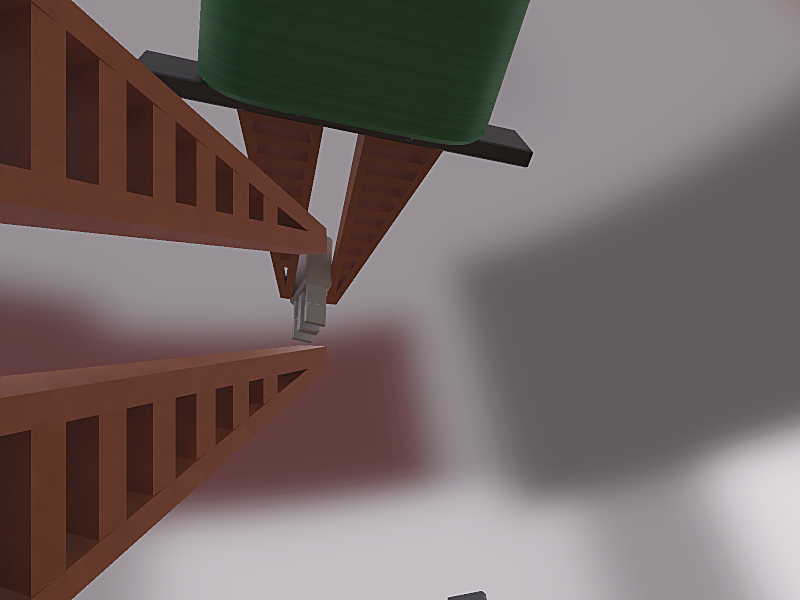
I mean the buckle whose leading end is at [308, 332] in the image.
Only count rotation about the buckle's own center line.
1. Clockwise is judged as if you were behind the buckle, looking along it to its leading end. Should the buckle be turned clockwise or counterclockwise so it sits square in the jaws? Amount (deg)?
clockwise, 13 deg
